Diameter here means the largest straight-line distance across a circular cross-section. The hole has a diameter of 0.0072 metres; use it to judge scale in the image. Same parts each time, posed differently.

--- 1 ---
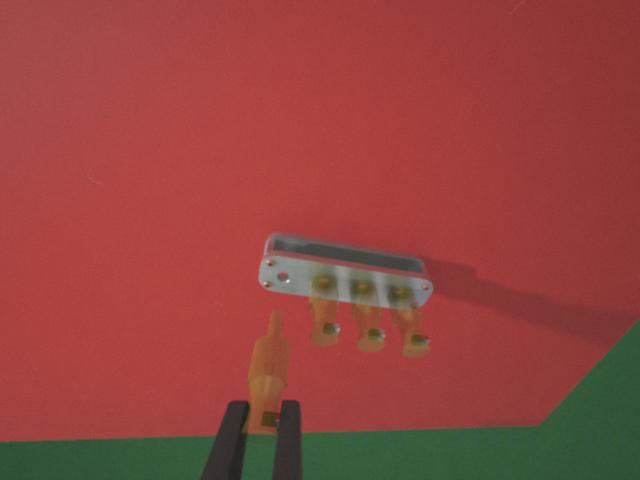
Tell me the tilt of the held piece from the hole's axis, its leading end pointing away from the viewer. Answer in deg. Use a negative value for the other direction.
0
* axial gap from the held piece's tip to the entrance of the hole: 0.0251 m

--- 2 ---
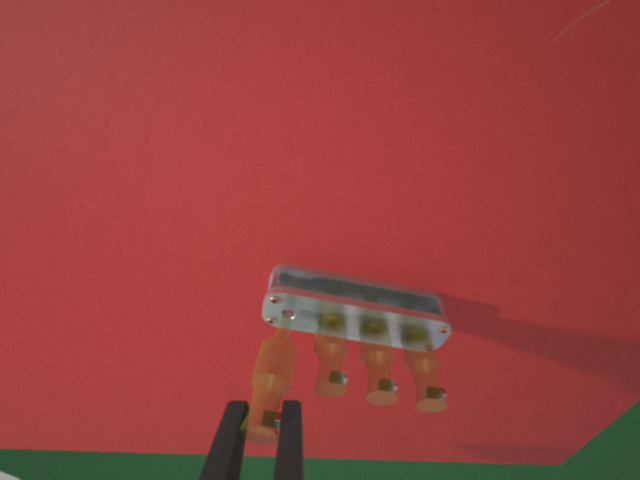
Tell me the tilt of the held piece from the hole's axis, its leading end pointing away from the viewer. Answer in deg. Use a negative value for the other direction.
+4
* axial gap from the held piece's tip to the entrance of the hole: 0.0055 m

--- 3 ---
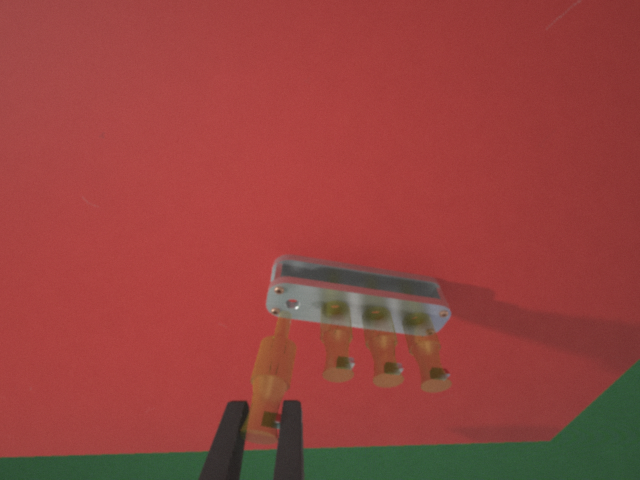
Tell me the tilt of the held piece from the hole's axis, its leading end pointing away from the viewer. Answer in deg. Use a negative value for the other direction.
-1
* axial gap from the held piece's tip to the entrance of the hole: 0.0098 m

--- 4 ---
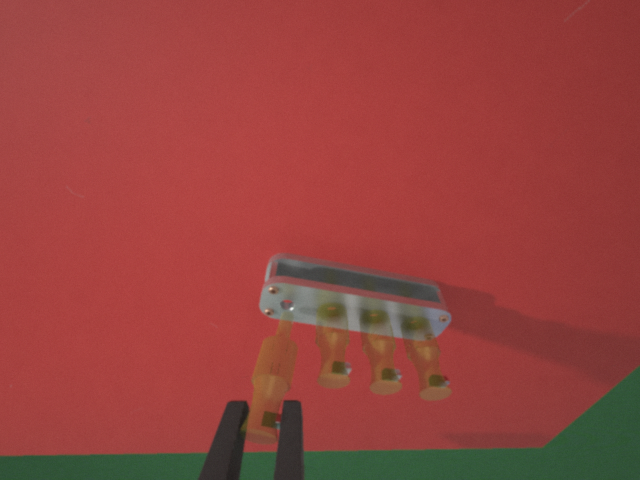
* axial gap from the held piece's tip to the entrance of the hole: 0.0052 m

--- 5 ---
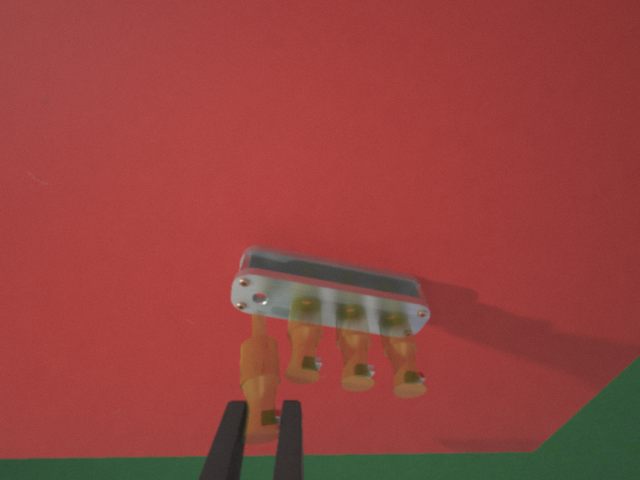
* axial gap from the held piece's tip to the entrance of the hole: 0.0043 m

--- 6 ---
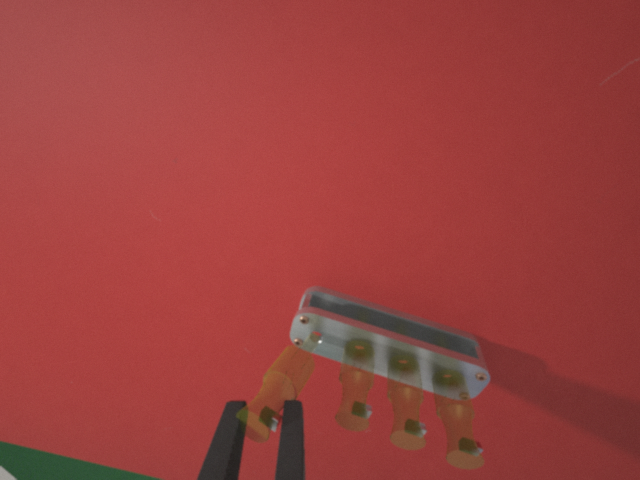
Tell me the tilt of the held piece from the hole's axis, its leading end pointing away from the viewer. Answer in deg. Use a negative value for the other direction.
+8
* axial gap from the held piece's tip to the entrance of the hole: 0.0027 m

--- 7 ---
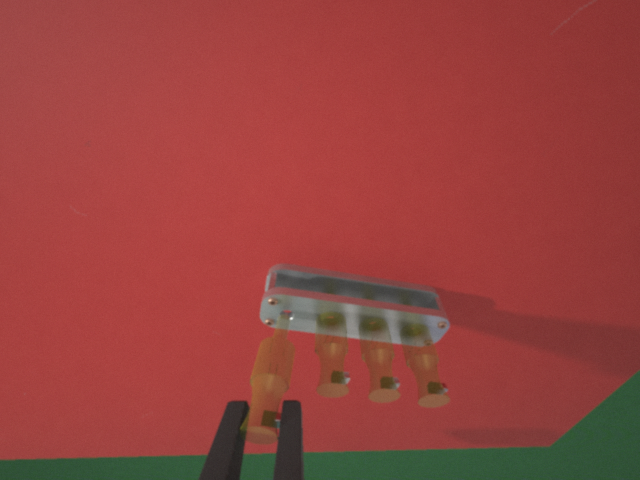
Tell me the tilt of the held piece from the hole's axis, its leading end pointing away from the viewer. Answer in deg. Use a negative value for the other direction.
+4
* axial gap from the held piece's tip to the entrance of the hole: 0.0037 m
